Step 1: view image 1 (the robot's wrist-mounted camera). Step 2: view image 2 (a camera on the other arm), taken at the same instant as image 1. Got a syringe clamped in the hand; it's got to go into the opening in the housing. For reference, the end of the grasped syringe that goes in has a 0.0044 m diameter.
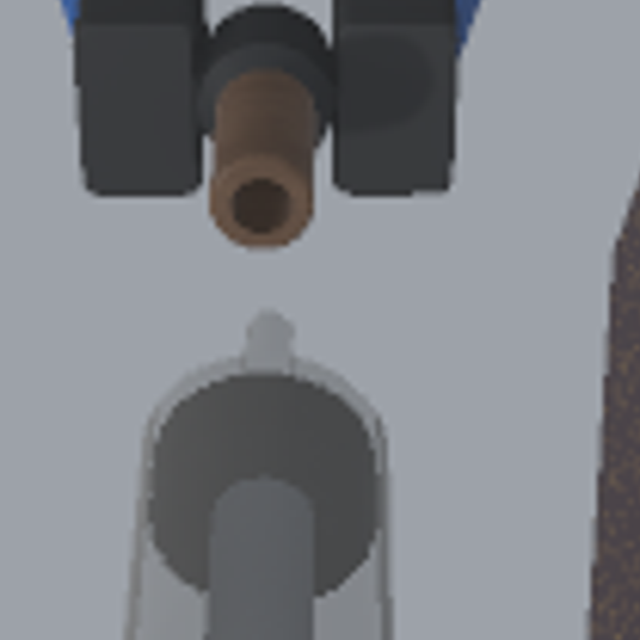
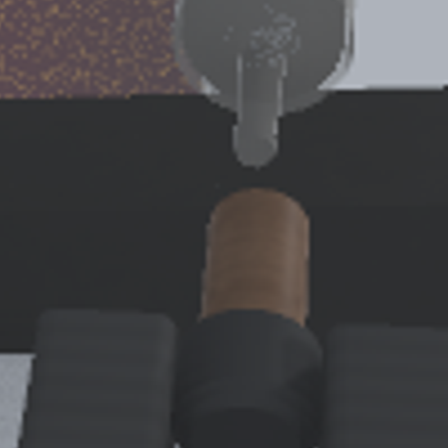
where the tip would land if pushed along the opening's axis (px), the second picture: [247, 249]
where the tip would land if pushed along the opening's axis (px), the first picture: [272, 241]
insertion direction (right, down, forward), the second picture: [-0.06, 0.73, -0.68]
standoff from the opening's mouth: 12.7 mm
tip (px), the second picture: [255, 152]
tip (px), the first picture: [269, 331]
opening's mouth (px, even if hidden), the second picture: [259, 223]

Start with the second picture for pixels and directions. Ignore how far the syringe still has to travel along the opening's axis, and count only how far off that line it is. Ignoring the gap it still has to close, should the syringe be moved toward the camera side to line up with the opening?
Yes

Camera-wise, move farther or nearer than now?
Nearer
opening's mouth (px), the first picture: [261, 206]
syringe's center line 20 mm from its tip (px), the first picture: [263, 492]
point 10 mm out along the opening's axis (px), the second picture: [264, 145]
